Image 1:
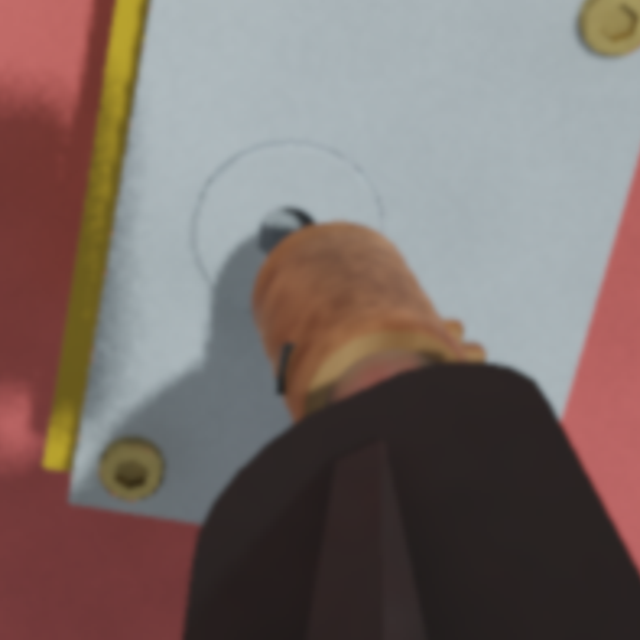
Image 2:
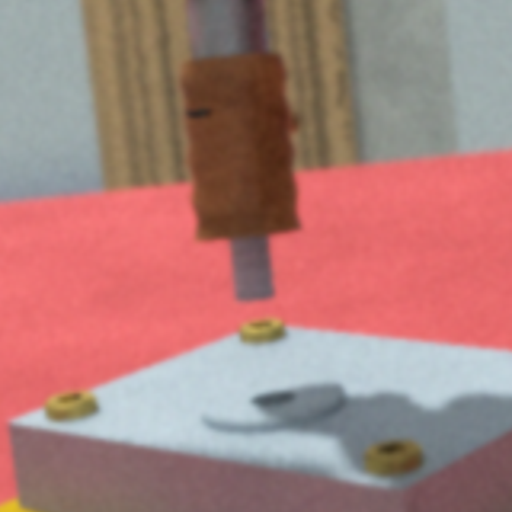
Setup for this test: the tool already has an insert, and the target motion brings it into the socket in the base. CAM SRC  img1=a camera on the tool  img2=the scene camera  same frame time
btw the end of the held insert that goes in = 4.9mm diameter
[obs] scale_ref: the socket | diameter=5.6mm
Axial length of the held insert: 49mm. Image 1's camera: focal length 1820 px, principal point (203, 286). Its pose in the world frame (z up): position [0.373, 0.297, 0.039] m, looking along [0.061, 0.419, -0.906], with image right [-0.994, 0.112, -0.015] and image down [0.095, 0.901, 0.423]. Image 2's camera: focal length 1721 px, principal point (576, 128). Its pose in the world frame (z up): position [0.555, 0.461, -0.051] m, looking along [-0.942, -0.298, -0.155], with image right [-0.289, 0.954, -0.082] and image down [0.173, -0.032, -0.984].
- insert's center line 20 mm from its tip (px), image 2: (239, 136)
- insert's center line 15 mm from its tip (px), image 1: (349, 332)
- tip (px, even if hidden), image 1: (315, 264)
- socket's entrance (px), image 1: (288, 236)
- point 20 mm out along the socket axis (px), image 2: (255, 237)

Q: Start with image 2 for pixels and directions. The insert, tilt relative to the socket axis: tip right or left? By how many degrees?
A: left, 1°

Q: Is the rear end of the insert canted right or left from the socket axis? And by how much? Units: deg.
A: right, 1°

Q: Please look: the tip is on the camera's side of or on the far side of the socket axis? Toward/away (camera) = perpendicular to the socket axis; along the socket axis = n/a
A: far side

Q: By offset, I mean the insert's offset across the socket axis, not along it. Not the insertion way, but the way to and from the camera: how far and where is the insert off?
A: 3.0 mm too far from the camera
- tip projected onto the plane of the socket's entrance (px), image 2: (265, 392)
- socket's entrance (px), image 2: (274, 398)
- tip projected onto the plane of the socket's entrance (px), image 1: (310, 211)
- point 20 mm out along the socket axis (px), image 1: (295, 335)
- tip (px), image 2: (255, 299)
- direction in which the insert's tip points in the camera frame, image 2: [0.10, 1.00, 0.01]

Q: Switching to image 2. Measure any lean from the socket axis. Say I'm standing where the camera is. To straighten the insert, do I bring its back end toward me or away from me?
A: Toward
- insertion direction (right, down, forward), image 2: [0.08, 0.98, 0.16]

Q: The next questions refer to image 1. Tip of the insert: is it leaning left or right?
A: Left.

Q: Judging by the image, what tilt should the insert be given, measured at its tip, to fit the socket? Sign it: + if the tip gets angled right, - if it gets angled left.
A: 8°
